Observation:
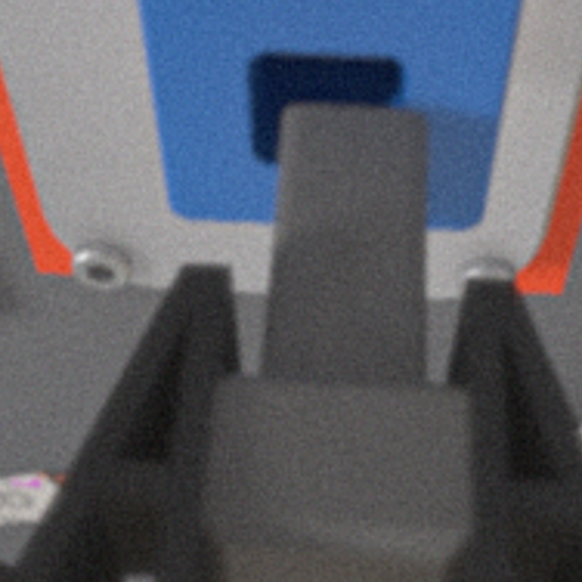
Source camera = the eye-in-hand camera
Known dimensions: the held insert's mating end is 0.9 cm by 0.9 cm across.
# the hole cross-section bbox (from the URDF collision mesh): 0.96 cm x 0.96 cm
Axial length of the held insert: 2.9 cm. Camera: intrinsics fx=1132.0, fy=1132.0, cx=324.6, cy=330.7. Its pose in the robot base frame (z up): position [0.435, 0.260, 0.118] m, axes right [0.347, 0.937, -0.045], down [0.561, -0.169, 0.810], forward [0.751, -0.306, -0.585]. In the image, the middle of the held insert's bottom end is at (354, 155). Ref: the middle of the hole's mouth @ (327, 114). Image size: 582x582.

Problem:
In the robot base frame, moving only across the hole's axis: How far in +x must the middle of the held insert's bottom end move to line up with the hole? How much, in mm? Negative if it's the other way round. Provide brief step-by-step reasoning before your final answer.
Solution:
Move right ≈ -1.9 mm, along [0.37, 0.93, 0.00]
Move away from the camera ≈ -3.1 mm, along [0.93, -0.37, 0.00]
x: -1.9 × 0.37 + -3.1 × 0.93 = -3.6 mm
So: -3.6
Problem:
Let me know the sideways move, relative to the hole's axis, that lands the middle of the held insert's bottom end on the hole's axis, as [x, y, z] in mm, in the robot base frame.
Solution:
[-3.5, -0.6, 0.0]
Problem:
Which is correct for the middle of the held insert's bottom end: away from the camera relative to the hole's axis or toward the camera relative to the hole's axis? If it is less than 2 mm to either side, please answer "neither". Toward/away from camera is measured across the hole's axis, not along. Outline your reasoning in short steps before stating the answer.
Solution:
Leading end at (354, 155), hole at (327, 114)
Gap along the axis ≈ 0.4 mm
Pushed straight in, it lands at (354, 150)
Its miss has a component of 34.7 px away from the camera
Scale that way ≈ 11.37 px/mm
Offset = 34.7 / 11.37 = 3.1 mm
So: away
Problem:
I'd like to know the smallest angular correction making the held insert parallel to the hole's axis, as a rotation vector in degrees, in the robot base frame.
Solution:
[-2, -3, 0]
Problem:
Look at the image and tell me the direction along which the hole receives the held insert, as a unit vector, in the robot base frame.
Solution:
[0.00, 0.00, -1.00]
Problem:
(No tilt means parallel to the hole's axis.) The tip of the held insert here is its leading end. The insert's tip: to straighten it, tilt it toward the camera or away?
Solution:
Away, by 3°.
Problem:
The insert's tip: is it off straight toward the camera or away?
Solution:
Toward, by 3°.
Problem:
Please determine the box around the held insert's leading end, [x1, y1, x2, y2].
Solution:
[283, 103, 429, 202]
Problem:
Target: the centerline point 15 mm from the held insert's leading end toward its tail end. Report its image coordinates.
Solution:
(344, 353)
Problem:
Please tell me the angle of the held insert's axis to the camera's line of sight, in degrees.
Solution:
49
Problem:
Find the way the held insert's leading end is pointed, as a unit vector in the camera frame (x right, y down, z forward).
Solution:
[0.05, -0.84, 0.53]
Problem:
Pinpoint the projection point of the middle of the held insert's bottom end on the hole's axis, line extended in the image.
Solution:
(326, 119)
